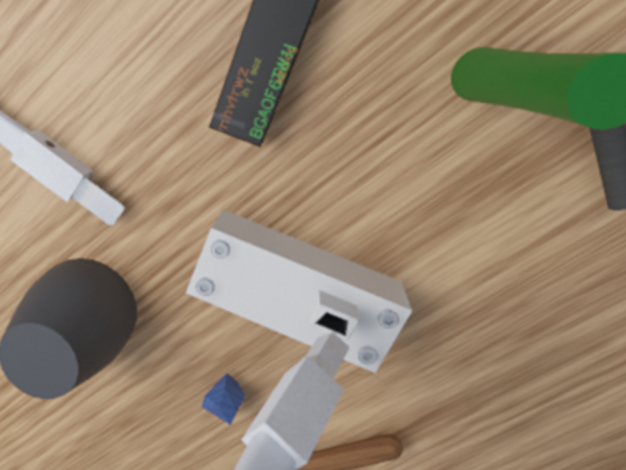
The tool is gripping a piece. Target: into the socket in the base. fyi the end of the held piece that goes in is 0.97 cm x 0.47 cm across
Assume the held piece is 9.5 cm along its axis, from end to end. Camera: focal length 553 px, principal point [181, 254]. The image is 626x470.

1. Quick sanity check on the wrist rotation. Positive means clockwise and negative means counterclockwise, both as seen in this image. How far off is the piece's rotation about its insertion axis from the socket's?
16°
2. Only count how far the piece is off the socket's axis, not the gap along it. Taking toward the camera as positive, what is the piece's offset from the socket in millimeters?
1.6 mm
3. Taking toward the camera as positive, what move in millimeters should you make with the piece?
-1.6 mm
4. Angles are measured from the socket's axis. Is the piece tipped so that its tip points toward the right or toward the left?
Its tip points toward the right.
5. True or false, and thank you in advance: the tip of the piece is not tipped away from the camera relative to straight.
True
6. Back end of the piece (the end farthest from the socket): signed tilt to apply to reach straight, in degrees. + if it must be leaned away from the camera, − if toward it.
-6°
